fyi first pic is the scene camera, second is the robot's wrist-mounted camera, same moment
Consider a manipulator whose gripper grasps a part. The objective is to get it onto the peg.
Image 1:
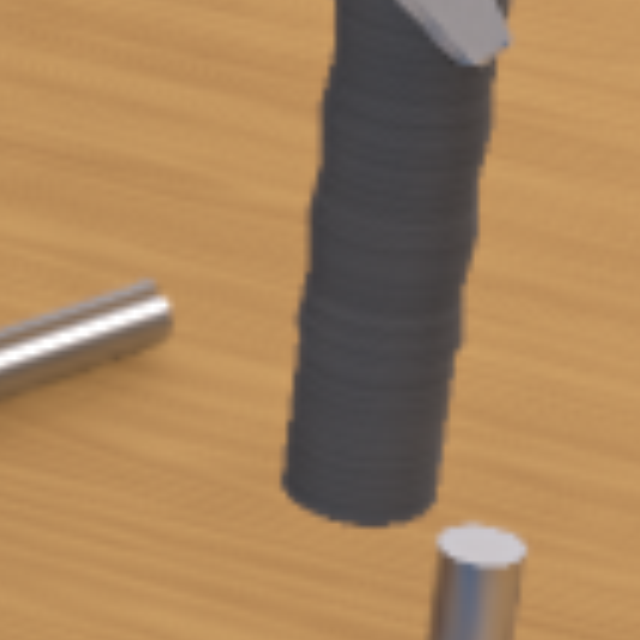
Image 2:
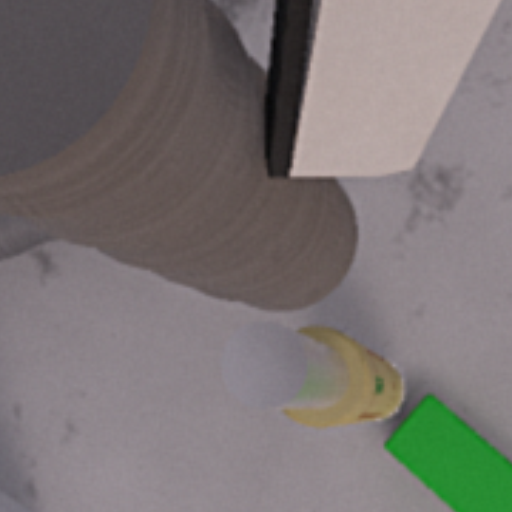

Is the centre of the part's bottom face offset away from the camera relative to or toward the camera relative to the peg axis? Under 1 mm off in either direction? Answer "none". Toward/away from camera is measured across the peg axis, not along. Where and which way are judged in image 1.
Toward
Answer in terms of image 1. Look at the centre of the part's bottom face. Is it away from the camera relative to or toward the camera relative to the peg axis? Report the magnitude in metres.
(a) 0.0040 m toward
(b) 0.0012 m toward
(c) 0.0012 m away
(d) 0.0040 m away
b
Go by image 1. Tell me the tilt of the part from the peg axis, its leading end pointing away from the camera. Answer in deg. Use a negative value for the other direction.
+1.8
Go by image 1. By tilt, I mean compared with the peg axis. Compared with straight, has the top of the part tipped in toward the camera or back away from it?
It has tipped 1.8 degrees in toward the camera.
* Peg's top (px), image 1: (482, 545)
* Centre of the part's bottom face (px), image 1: (358, 490)
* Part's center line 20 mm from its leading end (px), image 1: (382, 310)
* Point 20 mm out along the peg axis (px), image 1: (506, 365)
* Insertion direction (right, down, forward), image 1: [-0.11, 0.90, 0.42]
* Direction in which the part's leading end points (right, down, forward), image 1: [-0.12, 0.89, 0.44]
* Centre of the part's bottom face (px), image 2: (280, 234)
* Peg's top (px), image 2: (263, 364)
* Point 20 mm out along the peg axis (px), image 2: (226, 356)
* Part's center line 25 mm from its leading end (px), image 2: (223, 190)
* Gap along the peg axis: 0.0050 m
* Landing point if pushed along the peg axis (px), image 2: (287, 241)
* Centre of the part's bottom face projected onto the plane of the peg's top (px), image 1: (353, 535)
